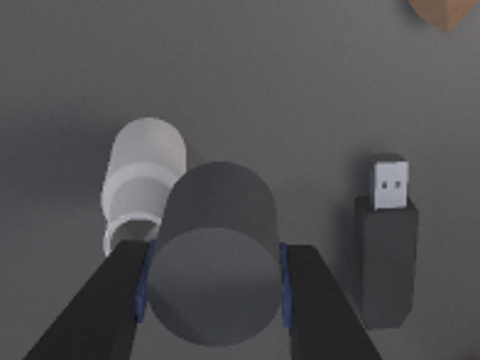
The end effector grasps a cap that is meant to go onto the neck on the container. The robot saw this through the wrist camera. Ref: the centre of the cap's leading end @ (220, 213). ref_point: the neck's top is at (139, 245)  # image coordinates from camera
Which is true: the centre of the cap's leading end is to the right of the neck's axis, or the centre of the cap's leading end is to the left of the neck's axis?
right

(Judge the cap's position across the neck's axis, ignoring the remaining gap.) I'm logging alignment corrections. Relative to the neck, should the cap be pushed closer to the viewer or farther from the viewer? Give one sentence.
It should be pushed farther from the viewer.

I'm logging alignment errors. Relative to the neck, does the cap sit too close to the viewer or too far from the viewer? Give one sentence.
It sits too close to the viewer.

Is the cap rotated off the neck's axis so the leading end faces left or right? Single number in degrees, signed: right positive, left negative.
5

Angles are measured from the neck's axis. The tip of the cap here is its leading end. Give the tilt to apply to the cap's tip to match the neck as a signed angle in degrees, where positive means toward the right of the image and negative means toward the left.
-5°
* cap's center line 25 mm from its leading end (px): (215, 280)
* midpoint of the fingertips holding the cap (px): (217, 252)
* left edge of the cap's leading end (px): (165, 212)
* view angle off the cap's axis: 23 degrees
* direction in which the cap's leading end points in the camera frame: [0.03, -0.27, 0.96]
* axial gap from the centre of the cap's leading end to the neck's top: 7 mm
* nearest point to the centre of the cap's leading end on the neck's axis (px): (138, 262)
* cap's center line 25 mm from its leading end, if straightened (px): (230, 282)
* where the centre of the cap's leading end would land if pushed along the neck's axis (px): (219, 198)
